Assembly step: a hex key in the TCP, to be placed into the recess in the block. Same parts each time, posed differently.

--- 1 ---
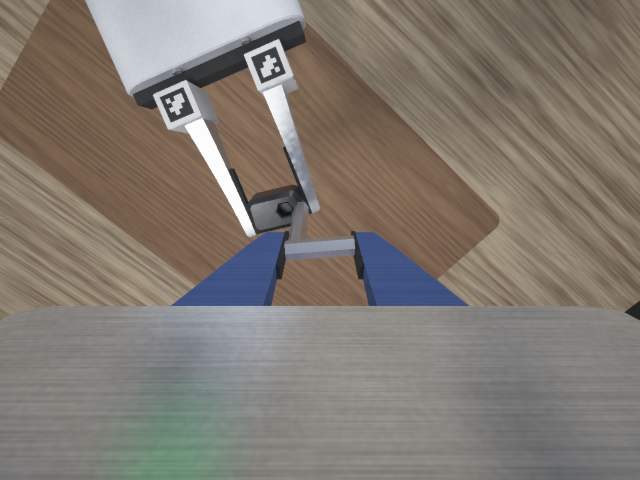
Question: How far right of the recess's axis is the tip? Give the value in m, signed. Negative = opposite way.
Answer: 0.0075

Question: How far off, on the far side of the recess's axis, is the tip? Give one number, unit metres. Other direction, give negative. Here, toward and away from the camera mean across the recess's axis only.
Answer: -0.0039

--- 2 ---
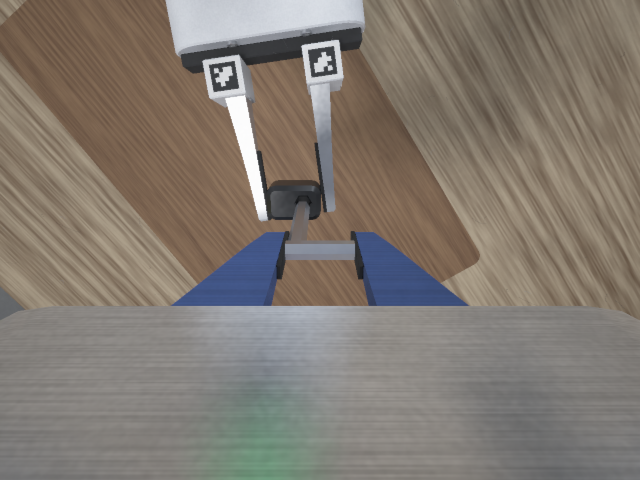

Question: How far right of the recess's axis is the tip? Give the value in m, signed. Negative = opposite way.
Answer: 0.0000

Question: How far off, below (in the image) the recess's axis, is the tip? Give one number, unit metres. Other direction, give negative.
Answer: 0.0000

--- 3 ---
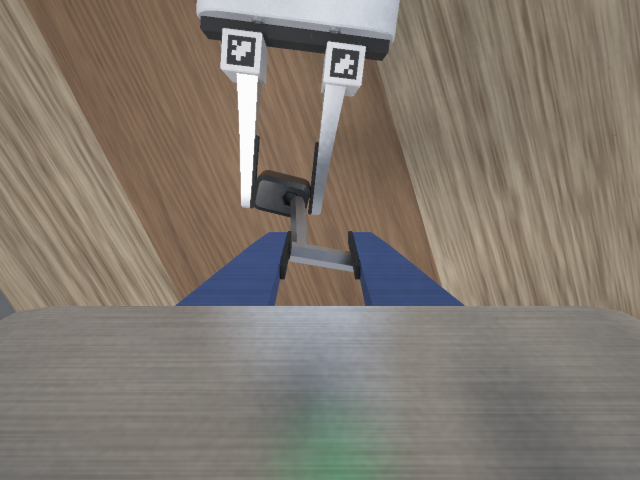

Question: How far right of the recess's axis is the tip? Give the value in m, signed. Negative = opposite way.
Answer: 0.0036

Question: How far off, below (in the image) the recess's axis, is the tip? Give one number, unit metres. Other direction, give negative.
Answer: 0.0006

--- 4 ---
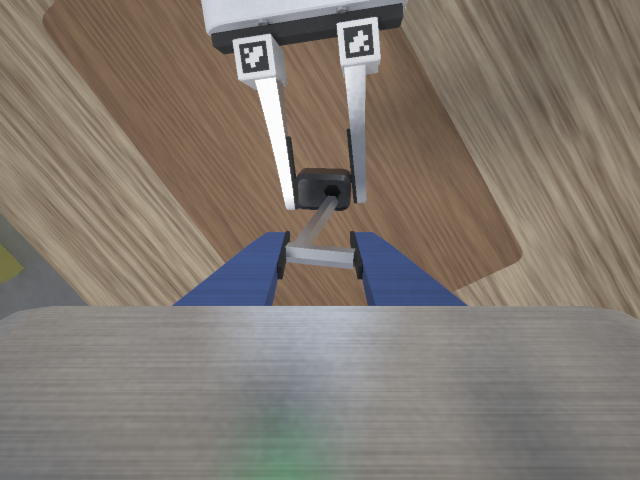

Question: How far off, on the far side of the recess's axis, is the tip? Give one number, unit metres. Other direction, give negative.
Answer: 0.0038

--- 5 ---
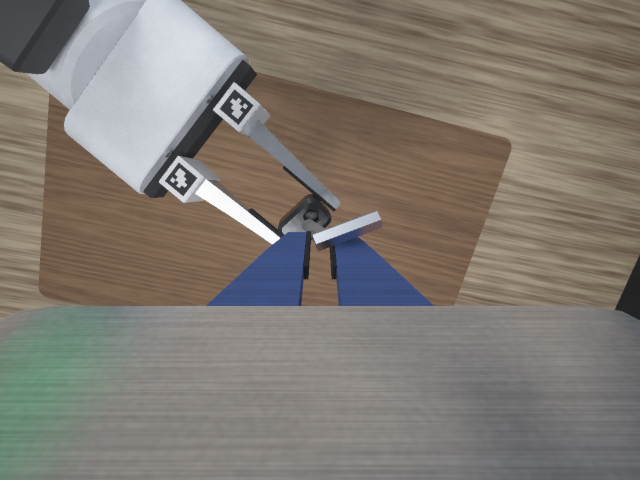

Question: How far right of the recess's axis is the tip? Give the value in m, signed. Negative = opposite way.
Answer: -0.0016

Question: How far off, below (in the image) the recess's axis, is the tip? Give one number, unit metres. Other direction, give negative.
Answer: 0.0013

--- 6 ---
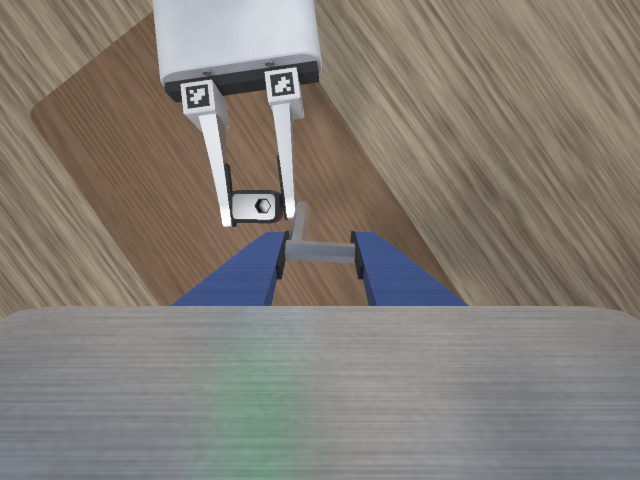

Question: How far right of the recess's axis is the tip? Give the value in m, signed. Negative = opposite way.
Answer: 0.0226

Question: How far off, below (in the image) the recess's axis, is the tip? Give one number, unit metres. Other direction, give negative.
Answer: 0.0006

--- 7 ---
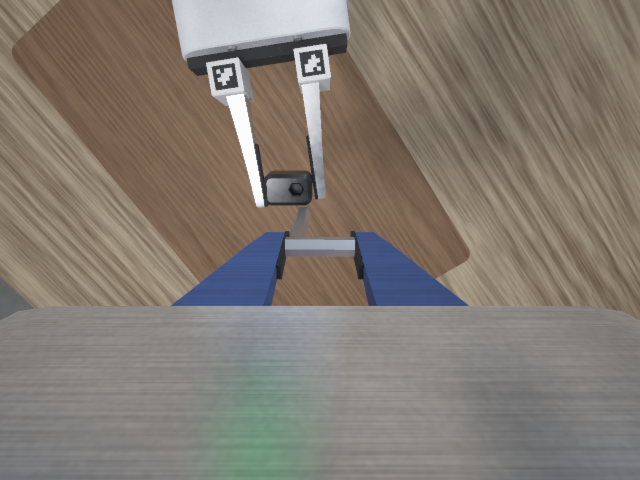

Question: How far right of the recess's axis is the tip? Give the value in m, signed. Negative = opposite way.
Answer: 0.0051

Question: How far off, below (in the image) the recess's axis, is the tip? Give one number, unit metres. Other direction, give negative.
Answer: 0.0056
